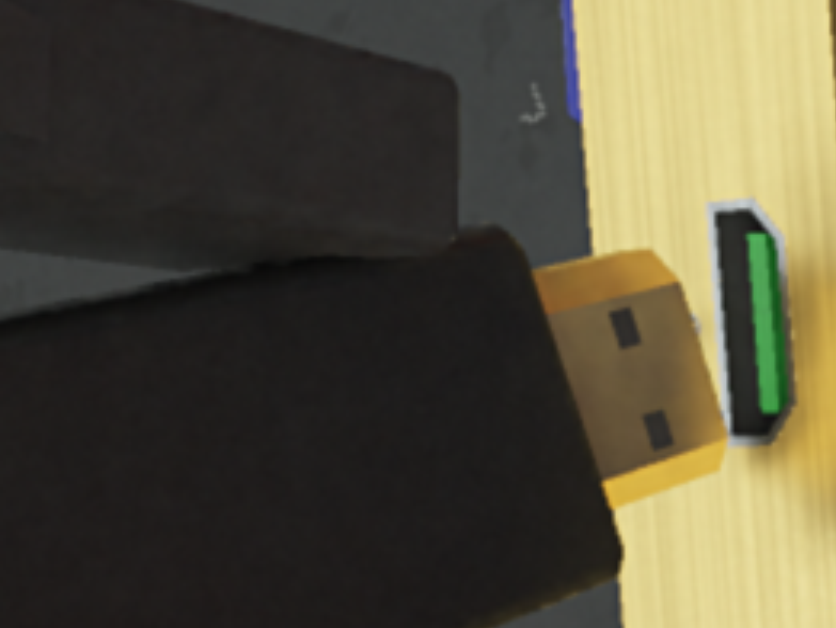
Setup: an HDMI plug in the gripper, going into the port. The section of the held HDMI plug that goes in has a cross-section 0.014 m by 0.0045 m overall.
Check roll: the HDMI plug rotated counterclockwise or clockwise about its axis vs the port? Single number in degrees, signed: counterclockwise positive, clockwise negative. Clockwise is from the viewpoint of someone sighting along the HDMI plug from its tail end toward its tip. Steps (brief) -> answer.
Across its tip, its midline runs from (649, 247) to (718, 469)
Matched to the port, that would run from (648, 247) to (719, 469)
So it's rolled about 1° clockwise
Answer: -1

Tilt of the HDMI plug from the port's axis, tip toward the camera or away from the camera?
Toward

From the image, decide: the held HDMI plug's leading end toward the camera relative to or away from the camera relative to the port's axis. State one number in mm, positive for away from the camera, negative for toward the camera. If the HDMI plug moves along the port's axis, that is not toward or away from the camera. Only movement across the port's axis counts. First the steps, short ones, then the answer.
Tip at (684, 360), port at (753, 322)
Gap along the axis ≈ 3.8 mm
Pushed straight in, it lands at (736, 359)
Its miss has a component of 18.0 px away from the camera
Scale that way ≈ 12.55 px/mm
Offset = 18.0 / 12.55 = 1.4 mm
Answer: 1.4

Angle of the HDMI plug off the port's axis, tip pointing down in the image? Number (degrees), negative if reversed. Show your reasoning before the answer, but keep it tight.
Tip at (684, 360)
30 mm back along its center line: (75, 541)
If it were straight, that would be at (91, 366)
The difference has a component of 179.5 px down in the image
At about 22.64 px/mm, that's 179.5 / 22.64 = 7.9 mm
Its tail end leans asin(7.9 / 30) = 15° that way, so its tip points up in the image
Answer: -15

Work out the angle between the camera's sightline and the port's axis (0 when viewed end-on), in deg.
46°

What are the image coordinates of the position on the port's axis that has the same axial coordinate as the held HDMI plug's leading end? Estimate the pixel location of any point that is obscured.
(701, 321)

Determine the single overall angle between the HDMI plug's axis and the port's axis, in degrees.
17°
